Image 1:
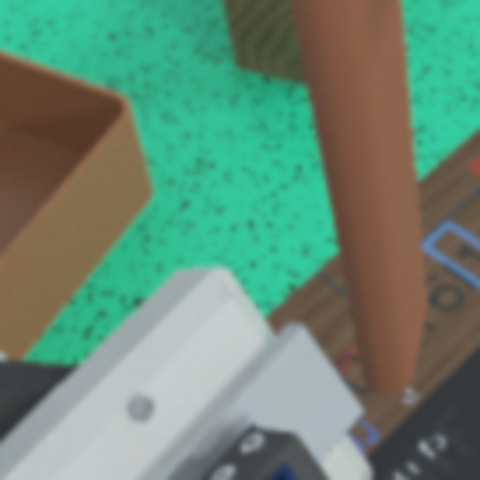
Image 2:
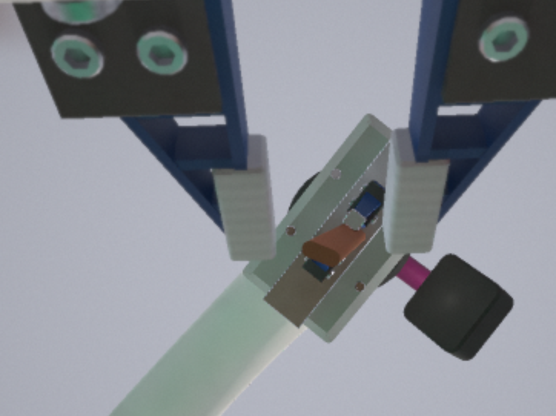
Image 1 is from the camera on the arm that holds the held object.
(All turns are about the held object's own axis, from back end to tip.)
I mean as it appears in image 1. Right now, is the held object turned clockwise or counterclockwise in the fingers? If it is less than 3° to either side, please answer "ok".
Clockwise
